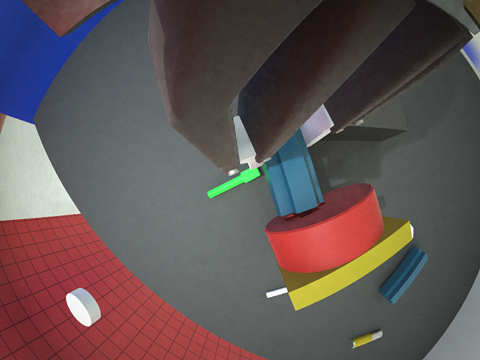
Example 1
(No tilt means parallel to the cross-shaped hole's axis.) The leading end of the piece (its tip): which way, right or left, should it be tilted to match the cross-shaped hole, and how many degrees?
Right, 6°

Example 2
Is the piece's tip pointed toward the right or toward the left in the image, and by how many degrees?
Toward the left, 6°

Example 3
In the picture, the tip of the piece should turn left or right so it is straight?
right

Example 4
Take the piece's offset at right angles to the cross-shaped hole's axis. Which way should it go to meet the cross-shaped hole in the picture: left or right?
Right
